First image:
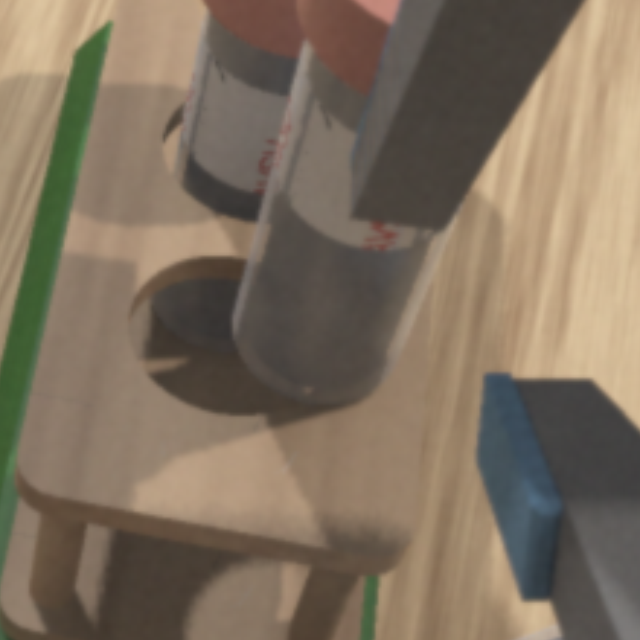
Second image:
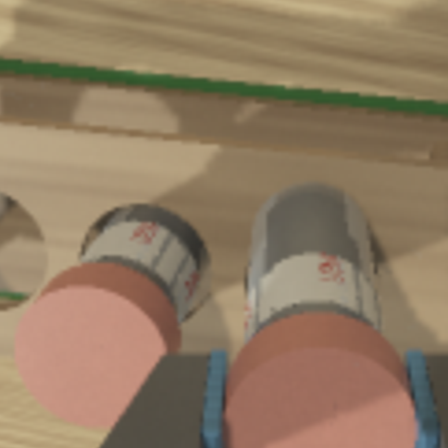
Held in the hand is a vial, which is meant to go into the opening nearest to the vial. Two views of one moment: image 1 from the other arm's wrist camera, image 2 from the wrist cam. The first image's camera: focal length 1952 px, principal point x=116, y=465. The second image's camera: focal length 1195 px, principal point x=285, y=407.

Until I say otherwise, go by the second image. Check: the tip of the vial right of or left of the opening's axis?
left
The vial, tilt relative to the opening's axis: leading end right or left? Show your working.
Leading end at x=309, y=235
50 mm back along its center line: x=317, y=397
If it were straight, that would be at x=263, y=388
The difference has a component of 54.0 px right
At about 8.81 px/mm, that's 54.0 / 8.81 = 6.1 mm
Its back end leans asin(6.1 / 50) = 7° that way, so its leading end points left
Answer: left
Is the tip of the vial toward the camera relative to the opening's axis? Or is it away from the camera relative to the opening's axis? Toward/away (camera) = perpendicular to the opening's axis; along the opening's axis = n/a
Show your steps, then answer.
The second image: leading end at x=309, y=235, opening at x=312, y=286
The first image: leading end at x=315, y=335, opening at x=229, y=333
Let g be the gap along the axis, d the offset away from the second image's camera, and s the offset to the right in the second image
s ≈ -2.5 mm
In the second image it looks -7.3 mm out along the axis: 0.4 g + 0.92 d + 0.02 s = -7.3
In the first image it looks 2.0 mm out along the axis: 0.64 g + 0.07 d - 0.76 s = 2.0
Solving: g = 1.1 mm, d = -8.3 mm
Answer: toward
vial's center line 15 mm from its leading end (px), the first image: x=343, y=253
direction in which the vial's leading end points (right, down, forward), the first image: [-0.09, 0.47, 0.88]
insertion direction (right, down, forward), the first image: [-0.12, 0.57, 0.82]
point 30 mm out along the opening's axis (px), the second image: x=289, y=374
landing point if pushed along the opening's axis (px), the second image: x=310, y=232
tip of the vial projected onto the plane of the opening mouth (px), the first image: x=313, y=342
